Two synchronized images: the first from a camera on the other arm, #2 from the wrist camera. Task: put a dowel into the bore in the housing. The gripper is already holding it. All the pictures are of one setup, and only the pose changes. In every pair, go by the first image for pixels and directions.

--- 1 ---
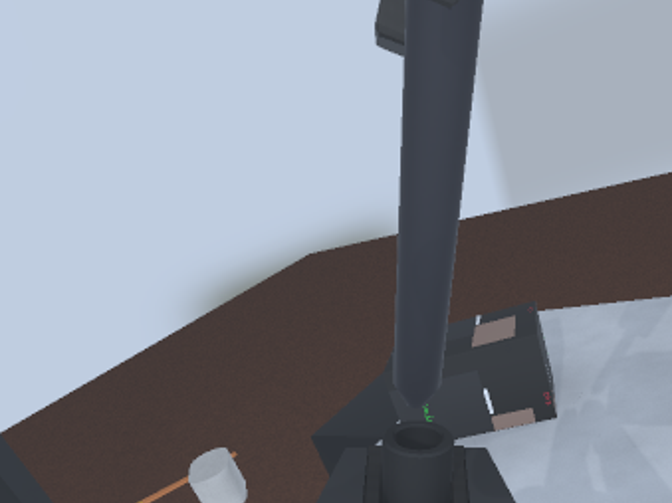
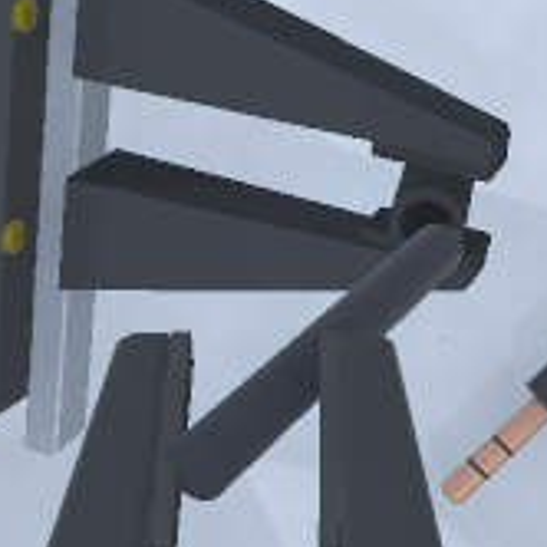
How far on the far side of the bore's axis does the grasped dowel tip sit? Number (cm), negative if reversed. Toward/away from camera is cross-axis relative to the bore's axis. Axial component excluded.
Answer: 0.35
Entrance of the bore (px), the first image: [418, 436]
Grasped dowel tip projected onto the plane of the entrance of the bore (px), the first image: [414, 425]
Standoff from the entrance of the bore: 0.40 cm

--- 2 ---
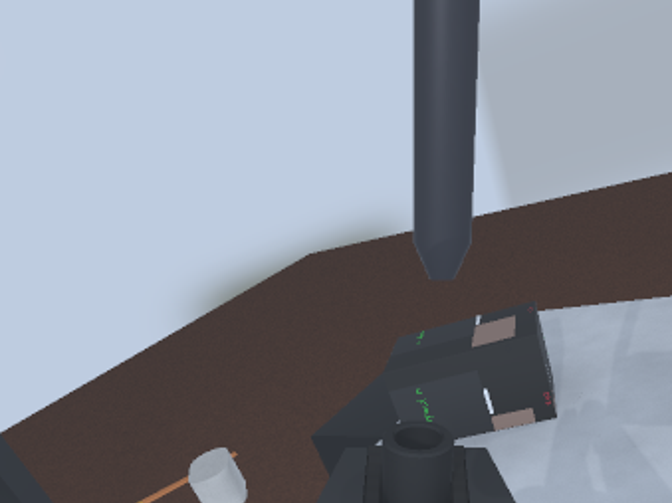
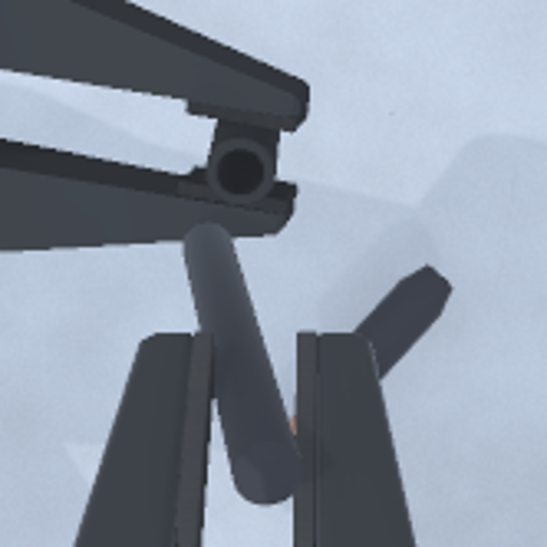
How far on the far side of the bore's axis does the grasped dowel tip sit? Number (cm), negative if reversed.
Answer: -0.34
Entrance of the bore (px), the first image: [418, 436]
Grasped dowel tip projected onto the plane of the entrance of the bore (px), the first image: [433, 448]
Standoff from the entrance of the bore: 2.43 cm

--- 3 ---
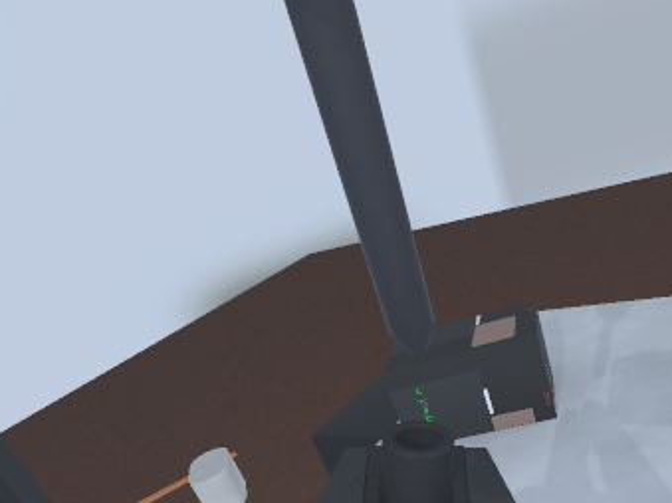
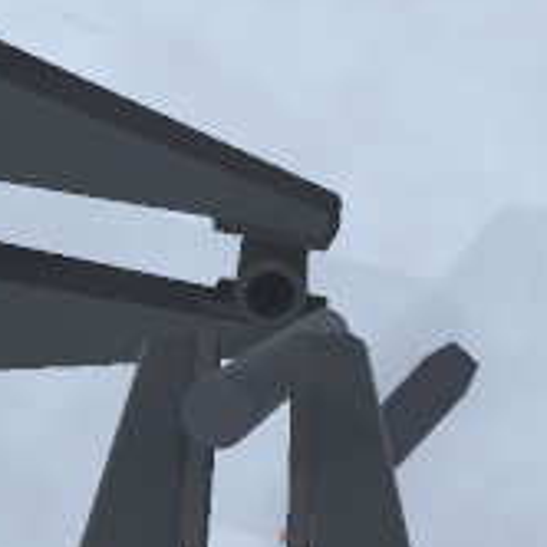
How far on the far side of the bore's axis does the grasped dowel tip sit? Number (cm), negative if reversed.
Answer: 0.85
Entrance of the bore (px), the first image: [418, 436]
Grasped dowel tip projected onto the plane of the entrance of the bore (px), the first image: [416, 409]
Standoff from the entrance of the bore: 1.03 cm

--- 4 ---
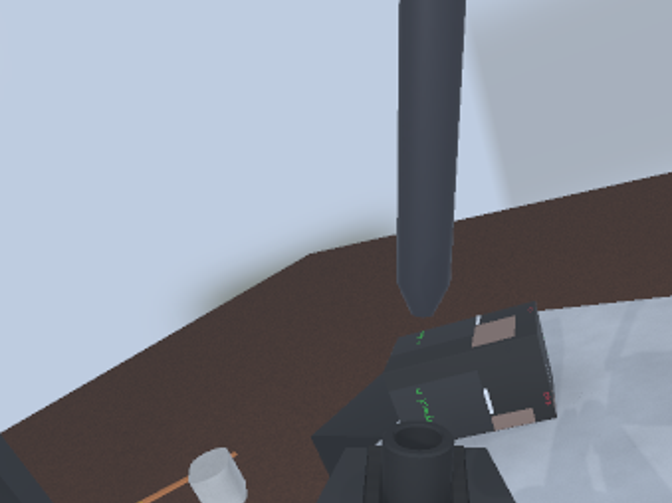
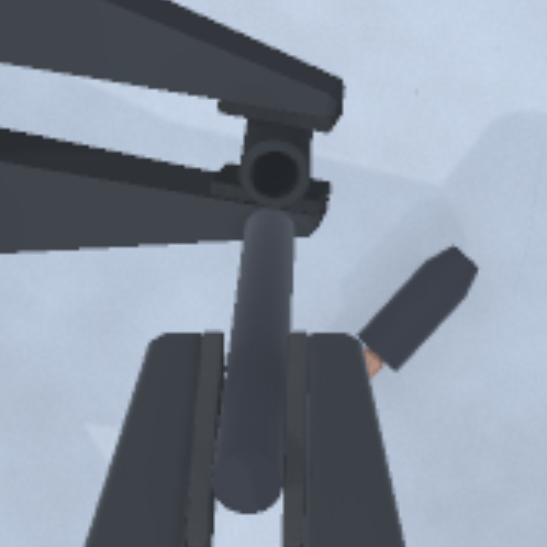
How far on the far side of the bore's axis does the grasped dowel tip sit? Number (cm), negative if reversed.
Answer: 0.00
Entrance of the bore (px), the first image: [418, 436]
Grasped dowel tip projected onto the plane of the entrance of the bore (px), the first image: [418, 436]
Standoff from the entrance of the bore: 1.87 cm

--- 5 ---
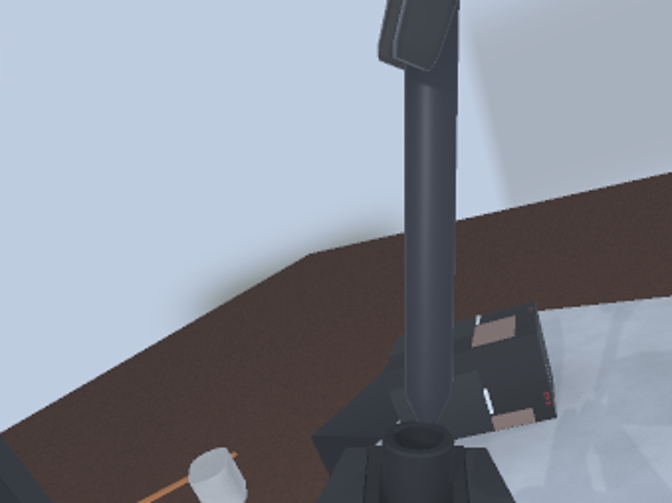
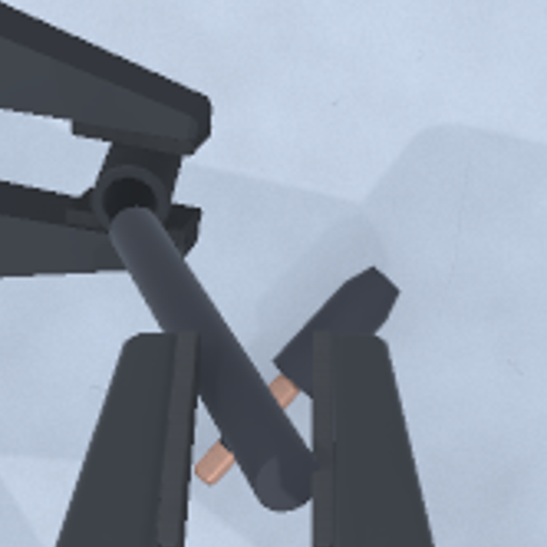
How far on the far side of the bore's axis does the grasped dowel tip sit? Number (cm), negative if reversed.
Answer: 0.02
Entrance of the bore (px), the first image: [418, 436]
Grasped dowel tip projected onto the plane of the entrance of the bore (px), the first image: [427, 436]
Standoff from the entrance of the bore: 0.24 cm
